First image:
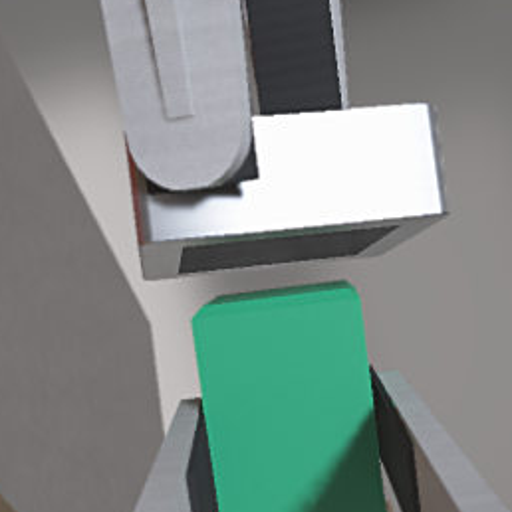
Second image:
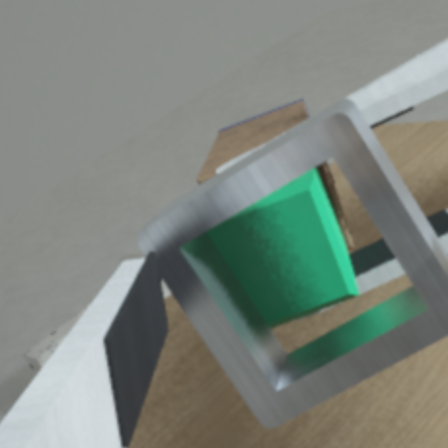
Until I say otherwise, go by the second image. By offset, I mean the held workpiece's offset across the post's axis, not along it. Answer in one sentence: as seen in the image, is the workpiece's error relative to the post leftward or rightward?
Its error is rightward.
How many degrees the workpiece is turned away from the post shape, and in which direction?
11° counterclockwise
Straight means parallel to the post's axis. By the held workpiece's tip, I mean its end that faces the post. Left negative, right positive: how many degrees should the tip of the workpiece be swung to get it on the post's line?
-8°
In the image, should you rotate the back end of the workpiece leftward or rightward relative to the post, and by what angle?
Rightward, 8°
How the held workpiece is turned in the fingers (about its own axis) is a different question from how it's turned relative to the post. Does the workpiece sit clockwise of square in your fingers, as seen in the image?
No
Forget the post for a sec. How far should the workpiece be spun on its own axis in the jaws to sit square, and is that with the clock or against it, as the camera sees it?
26 degrees with the clock
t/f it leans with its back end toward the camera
false
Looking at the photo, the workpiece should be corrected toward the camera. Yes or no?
No
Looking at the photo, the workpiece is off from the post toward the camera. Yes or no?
Yes
